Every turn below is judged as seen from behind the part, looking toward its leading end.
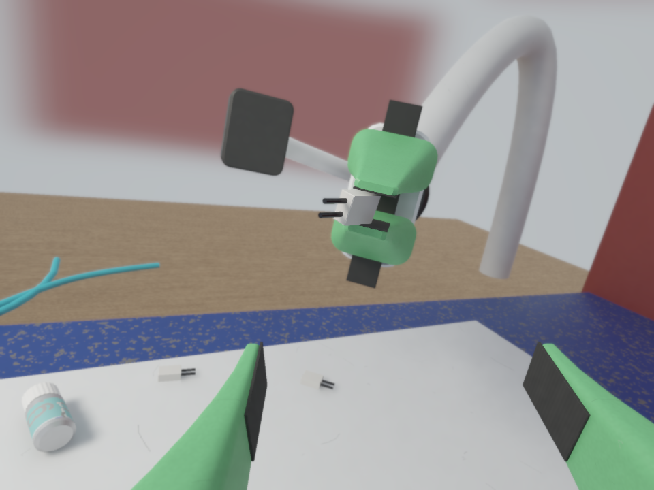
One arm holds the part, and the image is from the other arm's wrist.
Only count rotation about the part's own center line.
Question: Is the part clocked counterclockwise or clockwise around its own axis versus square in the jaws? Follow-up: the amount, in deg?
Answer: 9.4 degrees counterclockwise
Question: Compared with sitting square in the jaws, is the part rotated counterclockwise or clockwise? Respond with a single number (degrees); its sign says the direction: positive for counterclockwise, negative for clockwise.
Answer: 9.4
